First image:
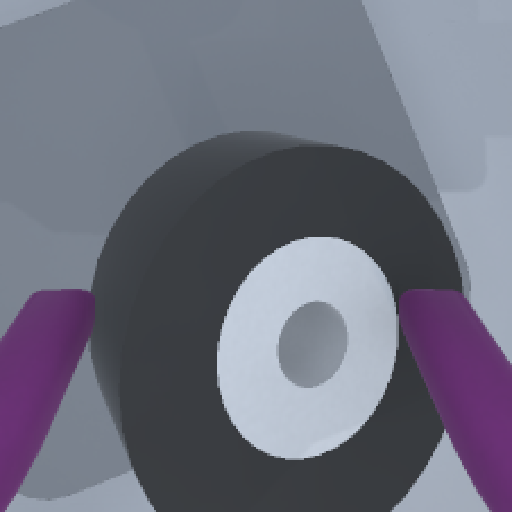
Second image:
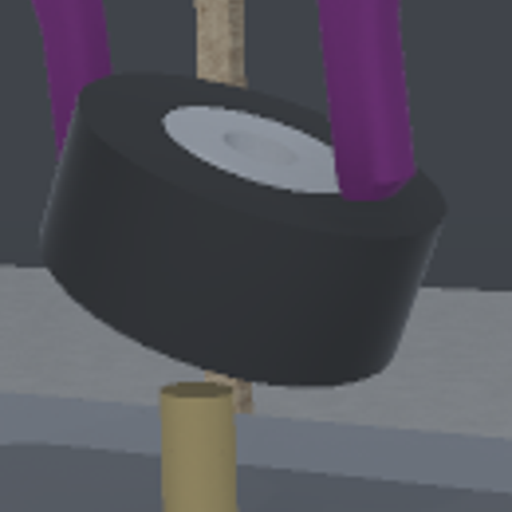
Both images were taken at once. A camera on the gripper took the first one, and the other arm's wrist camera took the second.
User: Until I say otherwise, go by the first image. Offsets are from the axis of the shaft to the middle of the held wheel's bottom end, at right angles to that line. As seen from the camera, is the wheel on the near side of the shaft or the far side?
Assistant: near
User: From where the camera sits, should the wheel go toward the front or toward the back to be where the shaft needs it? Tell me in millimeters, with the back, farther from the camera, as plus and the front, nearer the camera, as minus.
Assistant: +5.2 mm
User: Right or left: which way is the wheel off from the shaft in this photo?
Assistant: It's off to the left.
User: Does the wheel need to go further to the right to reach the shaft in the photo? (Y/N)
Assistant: Y
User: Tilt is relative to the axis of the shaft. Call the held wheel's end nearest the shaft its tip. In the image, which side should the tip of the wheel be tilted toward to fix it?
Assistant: Right
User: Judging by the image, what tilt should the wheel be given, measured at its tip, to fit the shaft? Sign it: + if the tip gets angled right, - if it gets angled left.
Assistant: 23°
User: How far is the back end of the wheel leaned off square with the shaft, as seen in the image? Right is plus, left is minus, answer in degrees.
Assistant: 23°
